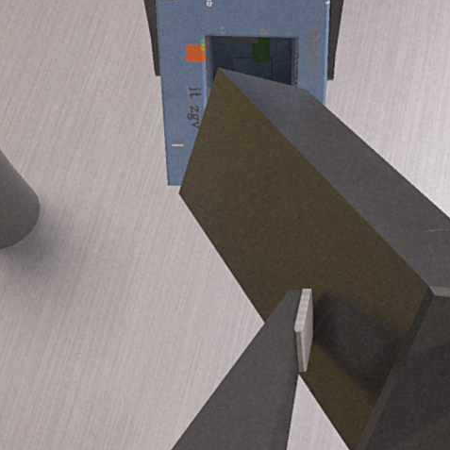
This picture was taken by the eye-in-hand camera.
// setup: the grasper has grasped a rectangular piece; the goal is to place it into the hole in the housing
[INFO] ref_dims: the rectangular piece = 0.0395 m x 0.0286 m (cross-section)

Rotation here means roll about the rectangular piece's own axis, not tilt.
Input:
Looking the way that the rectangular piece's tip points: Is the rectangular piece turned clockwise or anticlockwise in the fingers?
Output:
Clockwise
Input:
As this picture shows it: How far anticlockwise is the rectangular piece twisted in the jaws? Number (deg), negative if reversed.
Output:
-26
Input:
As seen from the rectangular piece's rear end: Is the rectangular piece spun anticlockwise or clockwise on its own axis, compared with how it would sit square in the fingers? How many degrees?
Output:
Clockwise, 26 degrees
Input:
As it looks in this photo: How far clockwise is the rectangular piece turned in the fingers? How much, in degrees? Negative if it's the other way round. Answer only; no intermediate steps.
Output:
26
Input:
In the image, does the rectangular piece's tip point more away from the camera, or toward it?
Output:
Away
